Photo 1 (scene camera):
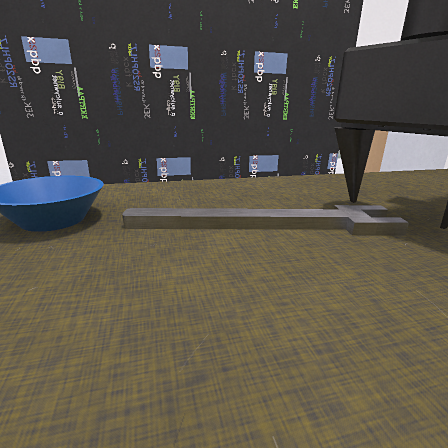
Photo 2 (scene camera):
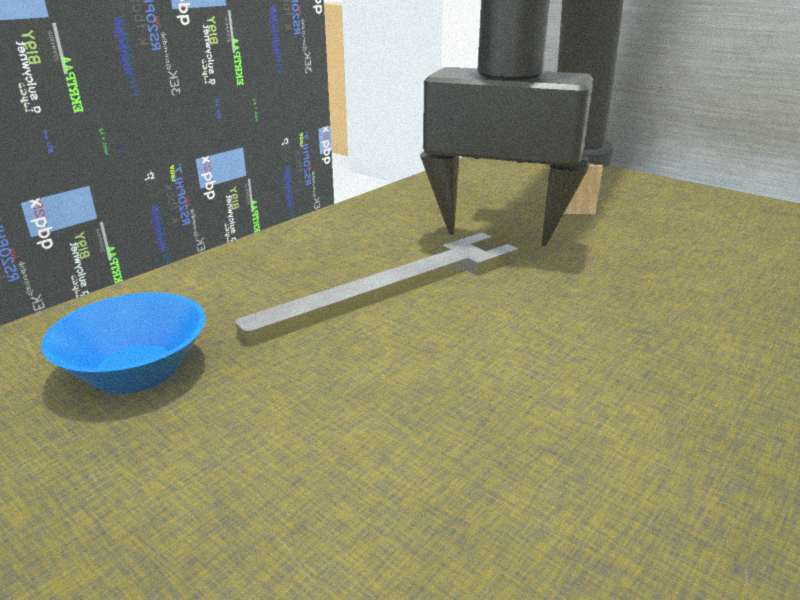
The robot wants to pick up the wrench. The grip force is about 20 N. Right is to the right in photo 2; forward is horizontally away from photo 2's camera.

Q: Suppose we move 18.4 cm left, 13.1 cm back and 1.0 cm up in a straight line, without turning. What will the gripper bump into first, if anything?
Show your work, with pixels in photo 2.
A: Path of the gripper's tip: [496, 239] to [253, 301]
Height above the table: 0.8 cm to 1.8 cm
After 2.8 cm, a finger hits the wrench at [518, 248].
Answer: The wrench
